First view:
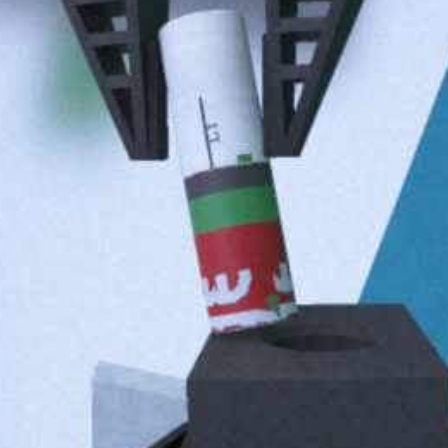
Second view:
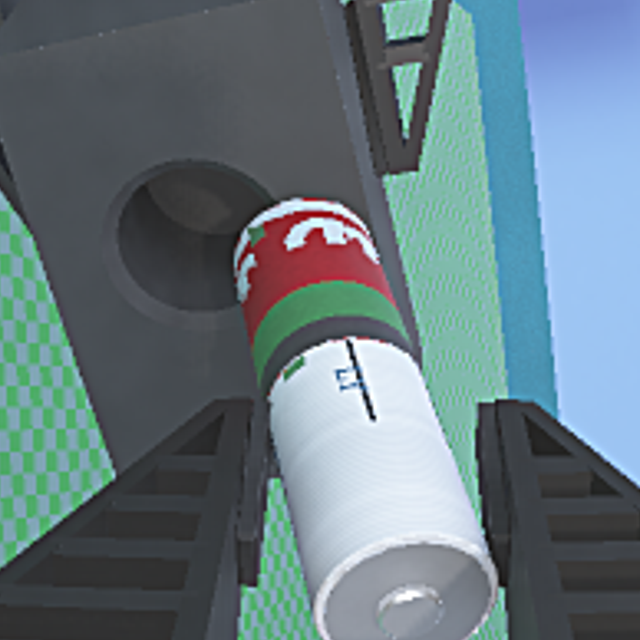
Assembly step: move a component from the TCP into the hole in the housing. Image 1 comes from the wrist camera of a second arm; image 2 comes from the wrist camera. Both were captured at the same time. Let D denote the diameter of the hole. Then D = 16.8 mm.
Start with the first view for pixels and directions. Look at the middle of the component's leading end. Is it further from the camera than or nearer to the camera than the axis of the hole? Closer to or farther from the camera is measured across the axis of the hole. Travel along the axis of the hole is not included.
Further

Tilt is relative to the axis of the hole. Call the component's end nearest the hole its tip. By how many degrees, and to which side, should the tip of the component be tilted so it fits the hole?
9.9° to the left

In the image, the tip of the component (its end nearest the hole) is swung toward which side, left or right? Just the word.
right

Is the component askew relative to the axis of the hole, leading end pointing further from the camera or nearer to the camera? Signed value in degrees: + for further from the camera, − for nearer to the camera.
-7.9

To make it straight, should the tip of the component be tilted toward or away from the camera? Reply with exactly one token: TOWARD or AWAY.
AWAY
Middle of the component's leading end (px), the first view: (255, 324)
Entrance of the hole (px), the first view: (322, 337)
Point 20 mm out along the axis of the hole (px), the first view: (322, 208)
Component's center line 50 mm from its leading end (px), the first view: (201, 24)
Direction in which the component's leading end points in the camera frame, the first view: [0.18, 0.98, 0.07]
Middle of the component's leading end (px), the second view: (302, 257)
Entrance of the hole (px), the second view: (195, 247)
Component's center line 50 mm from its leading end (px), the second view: (408, 606)
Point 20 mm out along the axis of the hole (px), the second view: (172, 345)
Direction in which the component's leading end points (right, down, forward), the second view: [-0.19, -0.49, 0.85]
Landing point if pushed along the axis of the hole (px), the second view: (303, 250)
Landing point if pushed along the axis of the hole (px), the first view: (255, 334)

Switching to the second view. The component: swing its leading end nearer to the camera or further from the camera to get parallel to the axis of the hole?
Further
